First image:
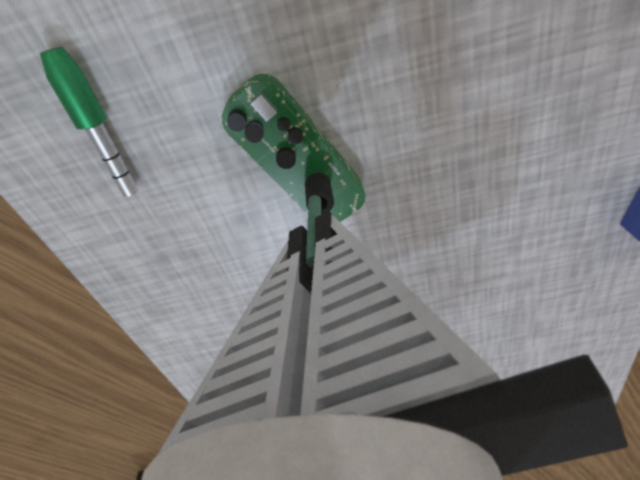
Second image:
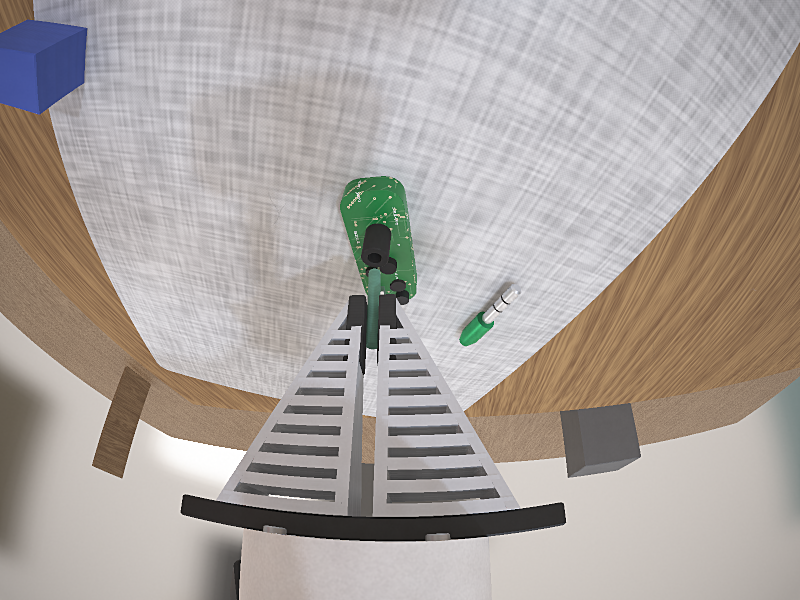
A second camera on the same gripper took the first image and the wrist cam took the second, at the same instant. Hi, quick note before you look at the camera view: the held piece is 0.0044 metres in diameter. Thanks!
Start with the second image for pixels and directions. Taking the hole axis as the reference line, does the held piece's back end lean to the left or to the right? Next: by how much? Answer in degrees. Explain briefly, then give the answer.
Tip at (374, 272)
30 mm back along its center line: (372, 341)
If it were straight, that would be at (365, 341)
The difference has a component of 6.9 px to the right
At about 3.08 px/mm, that's 6.9 / 3.08 = 2.2 mm
Its back end leans asin(2.2 / 30) = 4° that way, so its tip points to the left
Answer: 4° right
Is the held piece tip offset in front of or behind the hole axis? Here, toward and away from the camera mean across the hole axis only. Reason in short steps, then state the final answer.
The second image: tip at (374, 272), hole at (374, 258)
The first image: tip at (314, 200), hole at (320, 203)
Let g be the gap along the axis, d the offset away from the second image's camera, and s the offset to the right in the second image
s ≈ 0.7 mm
In the second image it looks 5.2 mm out along the axis: 0.72 g + 0.7 d = 5.2
In the first image it looks -1.3 mm out along the axis: 0.54 g - 0.81 d + 0.24 s = -1.3
Solving: g = 3.3 mm, d = 4.0 mm
Answer: Behind
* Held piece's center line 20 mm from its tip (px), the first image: (314, 236)
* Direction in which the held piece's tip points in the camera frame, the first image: [0.00, -0.64, 0.76]
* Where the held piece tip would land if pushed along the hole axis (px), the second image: (375, 266)
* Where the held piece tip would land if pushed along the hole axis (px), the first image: (314, 195)
